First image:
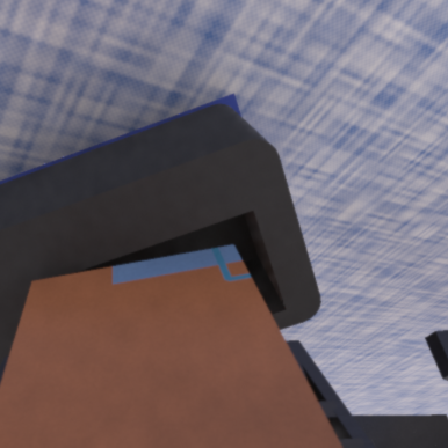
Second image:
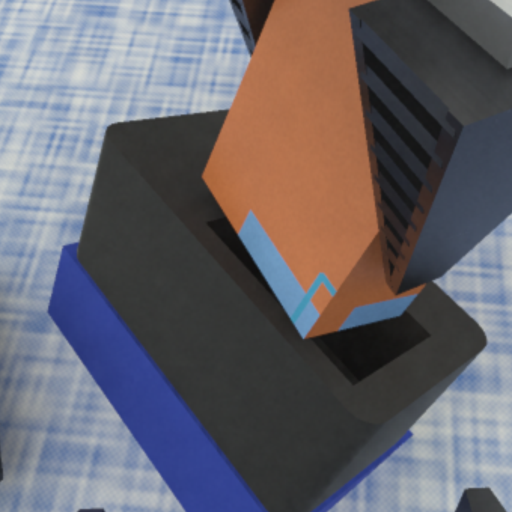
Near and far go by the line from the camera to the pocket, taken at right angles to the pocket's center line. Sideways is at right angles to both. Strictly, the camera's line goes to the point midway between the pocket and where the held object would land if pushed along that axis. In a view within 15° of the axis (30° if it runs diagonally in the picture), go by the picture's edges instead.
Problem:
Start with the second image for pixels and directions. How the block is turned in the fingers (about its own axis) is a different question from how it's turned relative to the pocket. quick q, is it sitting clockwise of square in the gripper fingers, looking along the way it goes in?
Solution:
no
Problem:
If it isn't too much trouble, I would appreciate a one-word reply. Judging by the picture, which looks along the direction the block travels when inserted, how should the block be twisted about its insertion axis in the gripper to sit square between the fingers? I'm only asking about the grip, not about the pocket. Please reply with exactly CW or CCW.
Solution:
CW
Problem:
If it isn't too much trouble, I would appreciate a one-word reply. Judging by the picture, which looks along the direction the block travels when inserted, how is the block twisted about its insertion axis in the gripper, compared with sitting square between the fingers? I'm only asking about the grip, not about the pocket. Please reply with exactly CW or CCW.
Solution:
CCW
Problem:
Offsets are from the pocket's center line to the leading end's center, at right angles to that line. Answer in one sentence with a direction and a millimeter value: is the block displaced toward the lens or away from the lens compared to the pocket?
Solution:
It is displaced 3.7 mm away from the lens.
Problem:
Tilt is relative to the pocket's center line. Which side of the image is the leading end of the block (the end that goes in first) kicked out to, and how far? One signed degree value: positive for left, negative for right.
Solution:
2°
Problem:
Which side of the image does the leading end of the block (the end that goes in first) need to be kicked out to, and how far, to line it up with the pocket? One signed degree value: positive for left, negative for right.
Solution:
-2°
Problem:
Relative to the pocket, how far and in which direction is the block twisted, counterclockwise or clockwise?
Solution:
It's twisted 11° clockwise.
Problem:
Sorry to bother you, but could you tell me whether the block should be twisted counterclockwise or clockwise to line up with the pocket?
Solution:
Counterclockwise
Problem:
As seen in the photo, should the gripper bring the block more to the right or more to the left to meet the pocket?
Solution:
It should bring it more to the right.
